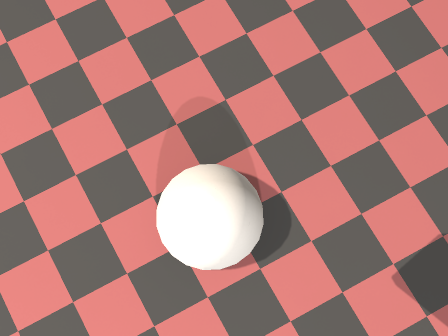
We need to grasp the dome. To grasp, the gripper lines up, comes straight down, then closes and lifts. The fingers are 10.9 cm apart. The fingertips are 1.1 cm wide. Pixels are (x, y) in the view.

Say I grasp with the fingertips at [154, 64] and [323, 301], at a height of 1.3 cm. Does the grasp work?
No
